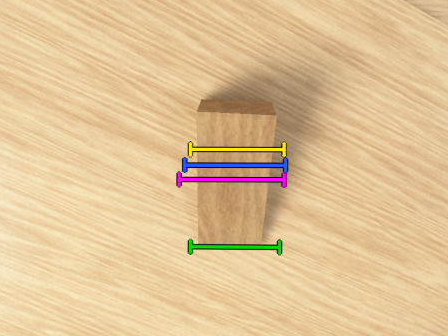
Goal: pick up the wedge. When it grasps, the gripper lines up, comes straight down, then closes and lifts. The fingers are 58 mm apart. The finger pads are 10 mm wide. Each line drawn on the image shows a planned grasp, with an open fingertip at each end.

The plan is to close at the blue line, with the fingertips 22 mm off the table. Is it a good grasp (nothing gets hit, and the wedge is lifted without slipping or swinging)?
Yes
